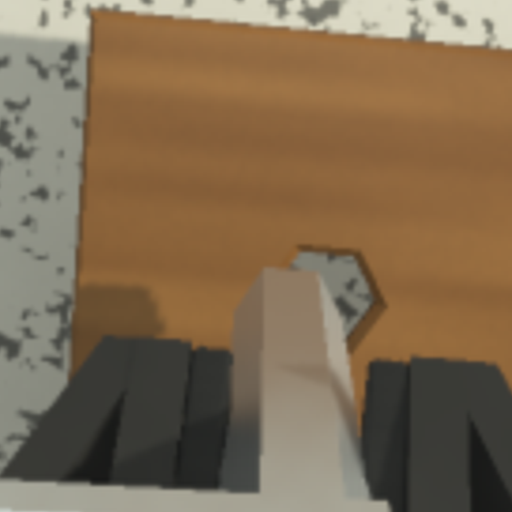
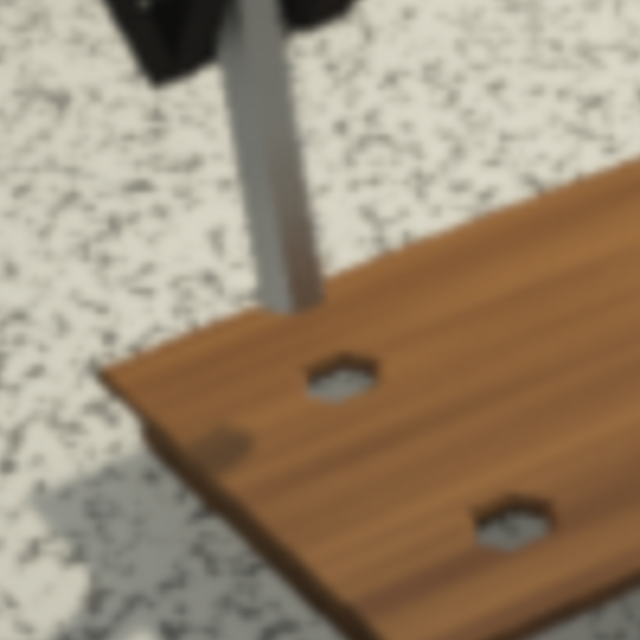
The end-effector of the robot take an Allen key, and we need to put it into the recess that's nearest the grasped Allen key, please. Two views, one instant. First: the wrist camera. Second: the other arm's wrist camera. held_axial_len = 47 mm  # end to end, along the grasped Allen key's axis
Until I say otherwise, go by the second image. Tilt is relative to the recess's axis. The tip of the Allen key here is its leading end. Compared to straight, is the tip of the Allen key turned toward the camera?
Yes

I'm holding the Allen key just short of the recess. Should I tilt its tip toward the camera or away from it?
Away from the camera.

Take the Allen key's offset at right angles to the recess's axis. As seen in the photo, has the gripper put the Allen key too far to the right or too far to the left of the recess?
It has put it too far to the left.

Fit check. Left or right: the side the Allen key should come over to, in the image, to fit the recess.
Right
